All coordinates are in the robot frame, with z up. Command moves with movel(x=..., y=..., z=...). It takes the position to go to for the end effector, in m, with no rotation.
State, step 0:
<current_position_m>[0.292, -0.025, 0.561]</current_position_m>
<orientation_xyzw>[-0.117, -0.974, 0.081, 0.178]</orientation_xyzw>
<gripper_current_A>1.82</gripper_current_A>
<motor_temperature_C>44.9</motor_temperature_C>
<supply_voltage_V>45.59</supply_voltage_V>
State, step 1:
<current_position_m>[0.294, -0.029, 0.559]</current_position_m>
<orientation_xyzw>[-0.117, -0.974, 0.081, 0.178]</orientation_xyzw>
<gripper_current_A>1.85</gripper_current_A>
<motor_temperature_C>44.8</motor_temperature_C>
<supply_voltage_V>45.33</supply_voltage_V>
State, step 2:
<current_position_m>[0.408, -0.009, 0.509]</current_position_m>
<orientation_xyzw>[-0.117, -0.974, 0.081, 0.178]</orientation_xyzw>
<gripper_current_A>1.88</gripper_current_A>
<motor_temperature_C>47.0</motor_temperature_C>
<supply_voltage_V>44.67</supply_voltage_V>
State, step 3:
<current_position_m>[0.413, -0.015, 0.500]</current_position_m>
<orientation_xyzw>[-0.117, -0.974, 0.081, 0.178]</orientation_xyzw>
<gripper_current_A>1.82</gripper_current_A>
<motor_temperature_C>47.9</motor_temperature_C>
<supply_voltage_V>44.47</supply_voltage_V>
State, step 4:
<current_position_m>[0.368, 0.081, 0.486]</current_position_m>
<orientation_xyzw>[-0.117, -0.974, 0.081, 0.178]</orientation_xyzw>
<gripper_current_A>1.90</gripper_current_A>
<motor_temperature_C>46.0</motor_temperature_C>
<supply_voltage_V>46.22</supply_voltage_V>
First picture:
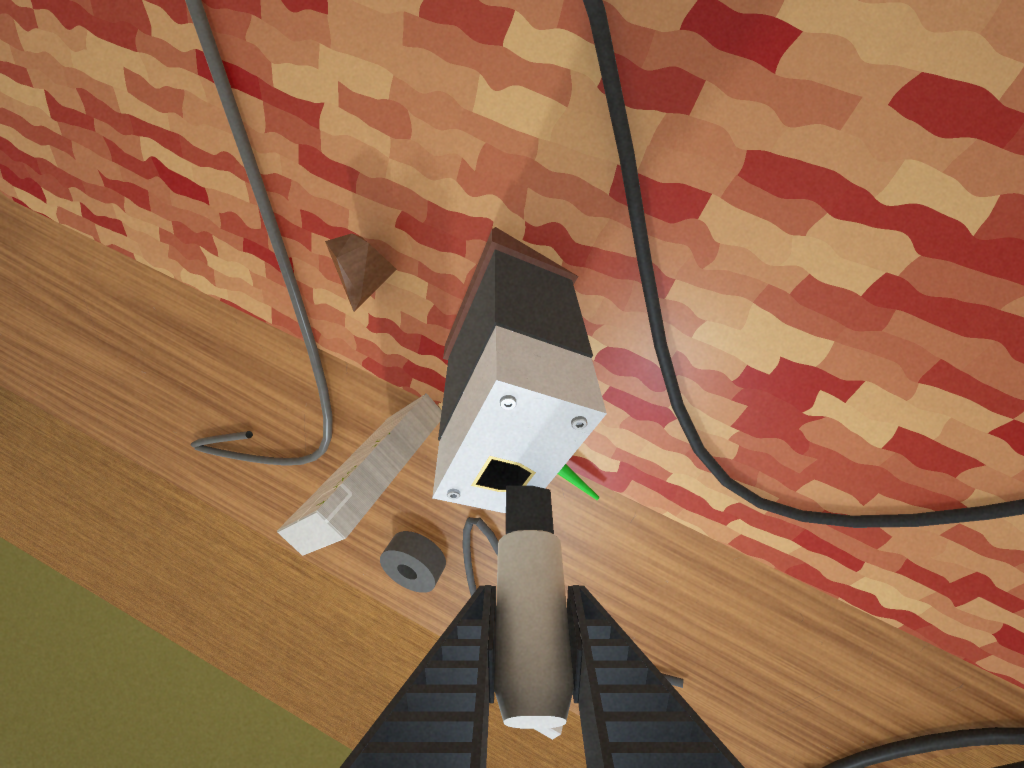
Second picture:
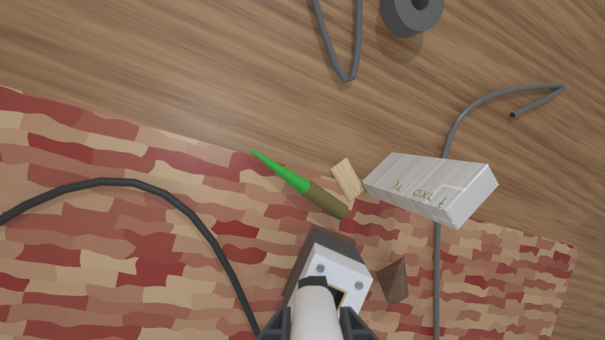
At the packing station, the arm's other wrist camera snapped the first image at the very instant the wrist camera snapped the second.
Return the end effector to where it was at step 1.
movel(x=0.294, y=-0.029, z=0.559)
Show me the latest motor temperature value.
46.0 C
